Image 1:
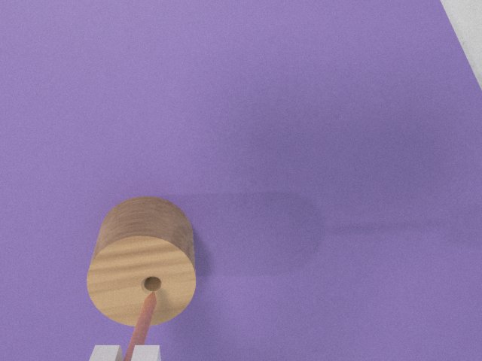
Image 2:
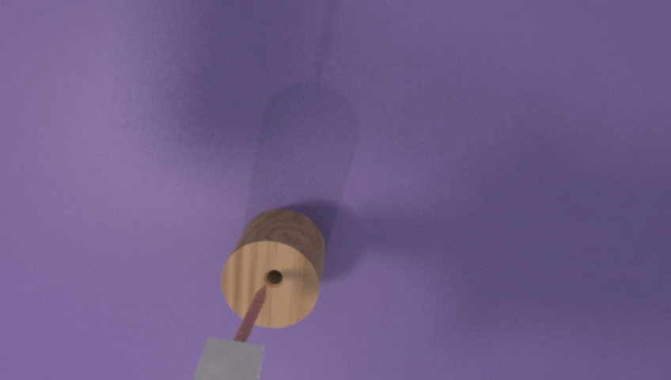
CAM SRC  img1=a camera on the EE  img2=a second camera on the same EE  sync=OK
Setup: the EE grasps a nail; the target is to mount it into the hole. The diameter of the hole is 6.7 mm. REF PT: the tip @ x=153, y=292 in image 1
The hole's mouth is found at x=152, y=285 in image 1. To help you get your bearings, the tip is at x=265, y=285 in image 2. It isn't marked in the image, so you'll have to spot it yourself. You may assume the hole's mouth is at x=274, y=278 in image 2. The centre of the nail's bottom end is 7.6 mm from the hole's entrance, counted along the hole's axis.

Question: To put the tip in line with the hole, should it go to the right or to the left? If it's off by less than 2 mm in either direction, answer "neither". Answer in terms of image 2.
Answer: Right
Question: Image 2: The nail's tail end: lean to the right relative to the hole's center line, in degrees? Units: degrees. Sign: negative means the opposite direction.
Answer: -3
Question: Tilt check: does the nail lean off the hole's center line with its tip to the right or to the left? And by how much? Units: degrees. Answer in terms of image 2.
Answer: Right, 3 degrees
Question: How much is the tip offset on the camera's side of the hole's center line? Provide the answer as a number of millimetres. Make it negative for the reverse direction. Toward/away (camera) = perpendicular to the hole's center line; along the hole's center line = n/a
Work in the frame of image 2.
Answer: +0.5
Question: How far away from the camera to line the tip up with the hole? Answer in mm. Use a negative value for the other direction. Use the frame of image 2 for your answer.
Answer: +0.5
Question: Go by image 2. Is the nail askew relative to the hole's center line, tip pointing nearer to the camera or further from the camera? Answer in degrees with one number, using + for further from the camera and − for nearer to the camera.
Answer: -8
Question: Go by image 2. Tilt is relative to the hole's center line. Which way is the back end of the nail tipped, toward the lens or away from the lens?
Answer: Away from the lens
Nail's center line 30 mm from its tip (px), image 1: x=137, y=342
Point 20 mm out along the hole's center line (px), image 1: x=150, y=318
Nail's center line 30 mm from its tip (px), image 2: x=240, y=339
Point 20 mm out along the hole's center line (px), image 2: x=265, y=306
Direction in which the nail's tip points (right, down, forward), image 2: [0.15, -0.42, 0.89]
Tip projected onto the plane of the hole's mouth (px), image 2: x=269, y=275
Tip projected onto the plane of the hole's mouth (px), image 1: x=154, y=280
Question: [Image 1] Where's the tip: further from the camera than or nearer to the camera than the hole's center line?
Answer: Nearer
